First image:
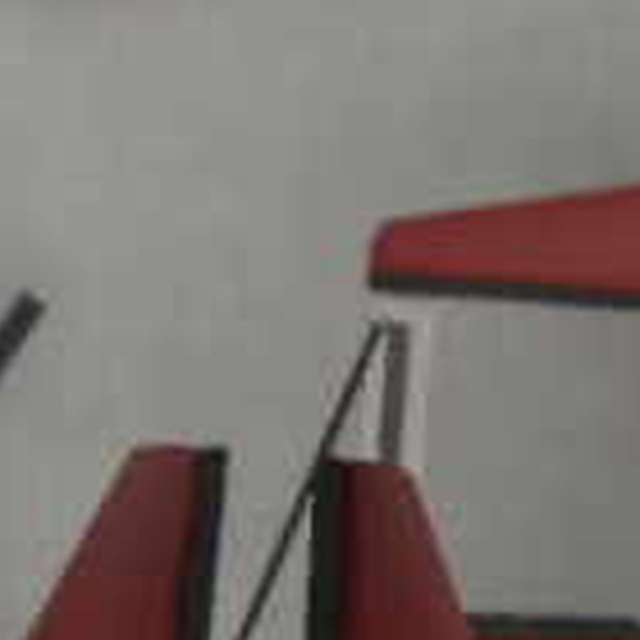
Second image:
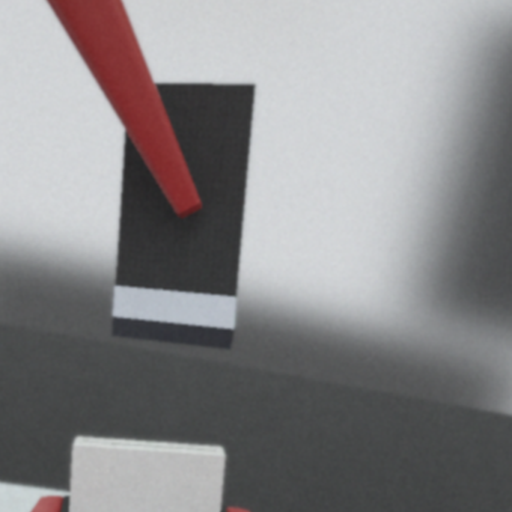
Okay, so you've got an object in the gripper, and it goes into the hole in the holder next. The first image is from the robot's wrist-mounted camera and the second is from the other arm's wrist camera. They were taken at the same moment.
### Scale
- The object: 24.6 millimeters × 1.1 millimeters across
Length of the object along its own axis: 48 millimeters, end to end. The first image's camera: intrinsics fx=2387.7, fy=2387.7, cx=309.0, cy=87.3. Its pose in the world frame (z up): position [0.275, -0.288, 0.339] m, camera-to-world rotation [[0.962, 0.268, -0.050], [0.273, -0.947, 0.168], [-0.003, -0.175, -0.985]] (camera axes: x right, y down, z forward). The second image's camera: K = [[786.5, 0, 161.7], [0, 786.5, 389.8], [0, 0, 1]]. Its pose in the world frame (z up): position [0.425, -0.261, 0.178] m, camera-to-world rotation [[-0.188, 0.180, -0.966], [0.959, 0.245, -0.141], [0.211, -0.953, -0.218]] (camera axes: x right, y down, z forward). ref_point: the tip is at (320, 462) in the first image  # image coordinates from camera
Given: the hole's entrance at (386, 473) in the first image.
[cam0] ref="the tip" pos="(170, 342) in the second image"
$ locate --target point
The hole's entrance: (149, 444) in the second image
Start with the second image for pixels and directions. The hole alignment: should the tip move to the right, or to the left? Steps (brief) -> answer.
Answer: Tip at (170, 342), hole at (149, 444)
Gap along the axis ≈ 19.7 mm
Pushed straight in, it lands at (163, 439)
Its miss has a component of 13.5 px to the right
Scale that way ≈ 5.06 px/mm
Offset = 13.5 / 5.06 = 2.7 mm
Answer: Left
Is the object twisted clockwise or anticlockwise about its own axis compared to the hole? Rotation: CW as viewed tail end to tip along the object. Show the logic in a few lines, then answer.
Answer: Across its tip, its midline runs from (112, 335) to (231, 349)
Matched to the hole, that would run from (108, 337) to (233, 347)
So it's rolled about 19° clockwise
Answer: Clockwise
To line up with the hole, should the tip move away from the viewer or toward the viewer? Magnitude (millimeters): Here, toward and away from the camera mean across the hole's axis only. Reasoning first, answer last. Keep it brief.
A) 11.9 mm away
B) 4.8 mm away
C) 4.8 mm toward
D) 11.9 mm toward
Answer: Tip at (170, 342), hole at (149, 444)
Gap along the axis ≈ 19.7 mm
Pushed straight in, it lands at (163, 439)
Its miss has a component of 6.0 px away from the viewer
Scale that way ≈ 1.24 px/mm
Offset = 6.0 / 1.24 = 4.8 mm
Answer: C
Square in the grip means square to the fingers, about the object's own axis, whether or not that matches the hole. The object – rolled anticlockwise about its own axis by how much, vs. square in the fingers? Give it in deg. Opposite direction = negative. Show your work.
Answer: Across its tip, its midline runs from (112, 335) to (231, 349)
Square in the fingers, that would run from (108, 337) to (233, 347)
So it's rolled about 19° clockwise
Answer: -19
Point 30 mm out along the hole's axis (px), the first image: (375, 523)
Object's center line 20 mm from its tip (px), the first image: (305, 496)
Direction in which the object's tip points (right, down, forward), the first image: [0.06, 0.04, 1.00]
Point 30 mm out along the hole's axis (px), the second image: (160, 290)
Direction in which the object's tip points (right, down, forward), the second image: [-0.07, 0.98, 0.18]
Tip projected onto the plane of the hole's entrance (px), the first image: (332, 435)
